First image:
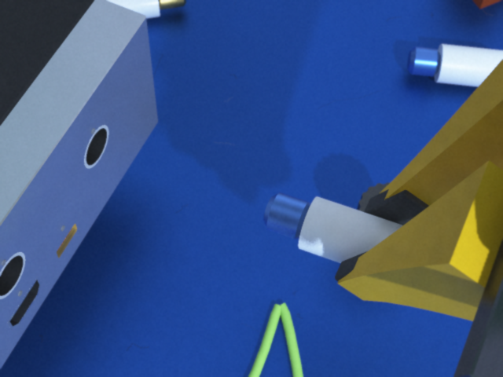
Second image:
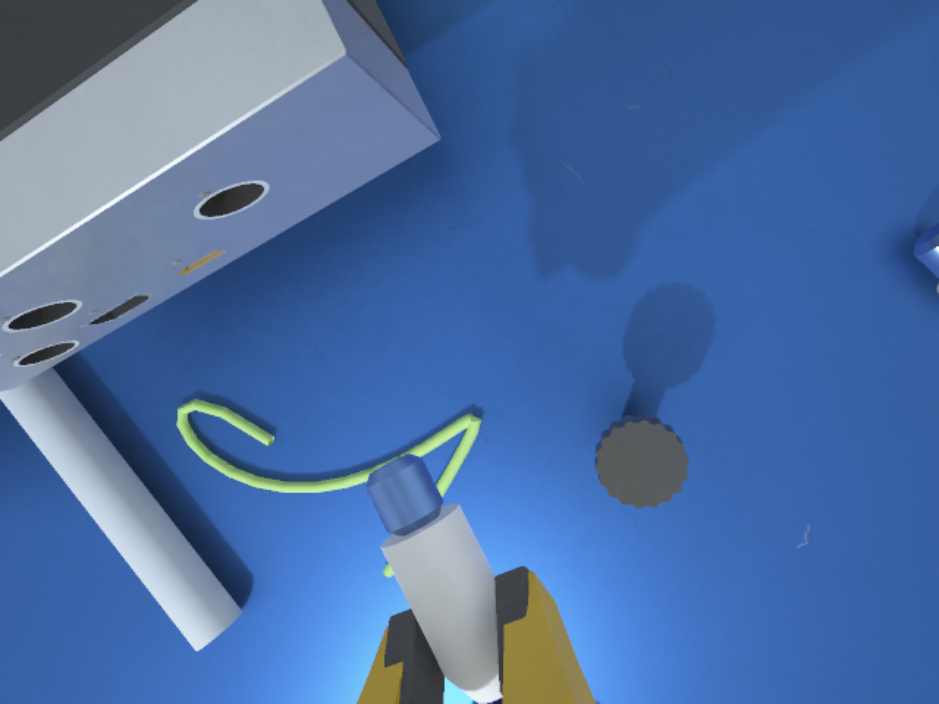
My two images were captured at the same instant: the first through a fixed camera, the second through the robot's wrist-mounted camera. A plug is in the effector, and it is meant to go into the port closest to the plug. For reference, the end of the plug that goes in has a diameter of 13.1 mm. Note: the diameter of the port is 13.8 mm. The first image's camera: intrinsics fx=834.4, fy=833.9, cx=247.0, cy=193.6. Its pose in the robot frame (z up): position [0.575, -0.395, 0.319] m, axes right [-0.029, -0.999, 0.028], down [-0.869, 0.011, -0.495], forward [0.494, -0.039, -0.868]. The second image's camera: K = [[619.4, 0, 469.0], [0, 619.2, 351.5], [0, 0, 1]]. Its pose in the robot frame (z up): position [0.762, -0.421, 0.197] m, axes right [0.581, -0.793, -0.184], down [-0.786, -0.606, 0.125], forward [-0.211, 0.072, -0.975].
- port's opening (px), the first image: [96, 146]
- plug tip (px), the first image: [268, 209]
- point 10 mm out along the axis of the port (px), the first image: [122, 157]
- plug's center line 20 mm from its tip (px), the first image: [325, 228]
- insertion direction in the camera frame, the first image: [-0.91, -0.38, 0.19]
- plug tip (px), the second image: [389, 463]
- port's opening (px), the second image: [232, 200]
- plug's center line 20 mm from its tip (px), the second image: [433, 551]
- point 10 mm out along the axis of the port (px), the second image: [254, 244]
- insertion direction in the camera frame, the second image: [-0.45, -0.89, -0.03]
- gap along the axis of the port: 62.7 mm
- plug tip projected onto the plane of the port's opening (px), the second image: [250, 191]
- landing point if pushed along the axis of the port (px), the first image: [103, 139]

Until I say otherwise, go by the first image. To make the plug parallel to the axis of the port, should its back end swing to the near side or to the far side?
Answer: far side

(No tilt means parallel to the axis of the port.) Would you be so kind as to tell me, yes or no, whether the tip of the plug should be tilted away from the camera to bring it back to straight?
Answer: No

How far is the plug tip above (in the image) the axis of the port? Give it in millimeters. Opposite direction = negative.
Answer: 3.2

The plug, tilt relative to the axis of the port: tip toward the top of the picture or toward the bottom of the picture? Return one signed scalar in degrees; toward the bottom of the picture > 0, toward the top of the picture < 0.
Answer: 4

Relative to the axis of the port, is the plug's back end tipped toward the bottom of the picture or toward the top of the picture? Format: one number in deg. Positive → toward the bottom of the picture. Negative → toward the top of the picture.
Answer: -4

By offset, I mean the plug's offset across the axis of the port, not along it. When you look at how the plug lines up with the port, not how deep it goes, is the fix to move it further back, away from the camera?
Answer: No

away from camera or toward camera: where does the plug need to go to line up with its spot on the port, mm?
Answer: toward camera, 2.8 mm
